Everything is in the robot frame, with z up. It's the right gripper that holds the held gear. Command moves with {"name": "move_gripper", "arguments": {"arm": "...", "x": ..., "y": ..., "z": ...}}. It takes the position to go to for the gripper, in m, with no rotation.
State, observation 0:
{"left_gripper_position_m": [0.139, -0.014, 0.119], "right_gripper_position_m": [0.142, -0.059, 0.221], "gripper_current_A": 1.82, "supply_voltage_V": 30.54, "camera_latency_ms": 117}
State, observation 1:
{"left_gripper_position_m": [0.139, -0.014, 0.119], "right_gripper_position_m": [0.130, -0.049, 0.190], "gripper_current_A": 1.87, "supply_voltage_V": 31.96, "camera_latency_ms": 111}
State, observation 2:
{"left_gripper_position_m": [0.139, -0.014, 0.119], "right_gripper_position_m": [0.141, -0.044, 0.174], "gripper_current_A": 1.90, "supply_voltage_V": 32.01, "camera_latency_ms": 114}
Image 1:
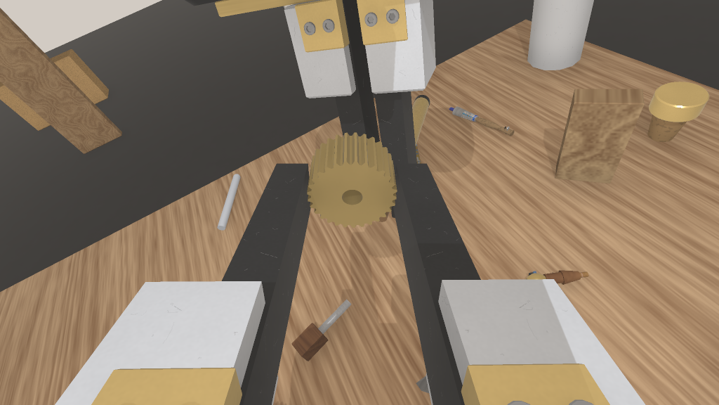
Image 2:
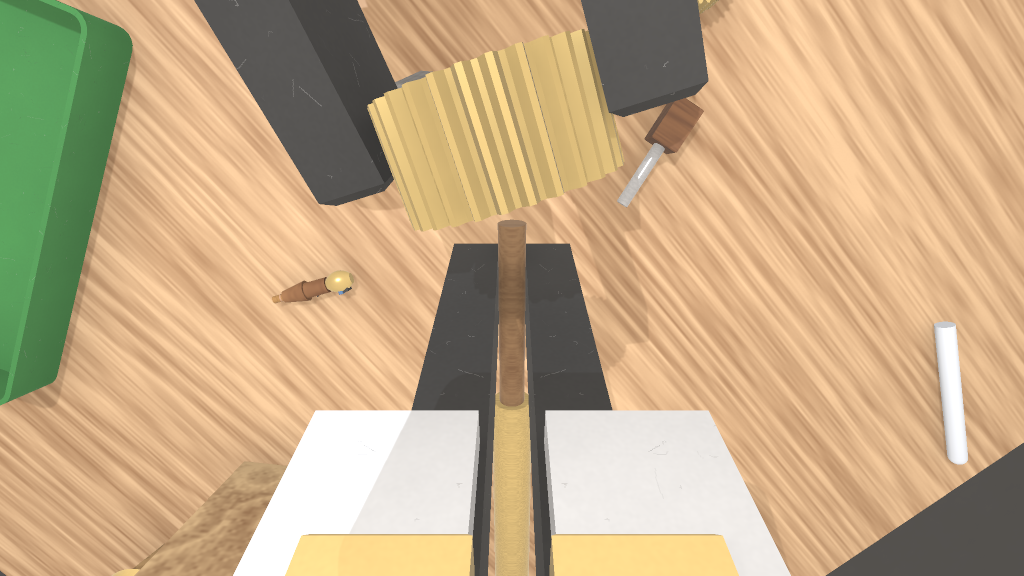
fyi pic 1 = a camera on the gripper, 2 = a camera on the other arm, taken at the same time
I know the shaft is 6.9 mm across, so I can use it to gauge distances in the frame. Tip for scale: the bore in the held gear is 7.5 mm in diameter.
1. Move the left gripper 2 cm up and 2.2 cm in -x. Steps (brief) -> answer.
Now at [0.139, -0.014, 0.119]
Move by [-0.022, 0.000, 0.020]
x: 0.139 - 0.022 = 0.117
y: -0.014 + 0.000 = -0.014
z: 0.119 + 0.020 = 0.139
=> {"name": "move_gripper", "arguments": {"arm": "left", "x": 0.117, "y": -0.014, "z": 0.139}}
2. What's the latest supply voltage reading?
32.01 V
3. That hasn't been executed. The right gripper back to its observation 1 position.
{"name": "move_gripper", "arguments": {"arm": "right", "x": 0.130, "y": -0.049, "z": 0.190}}
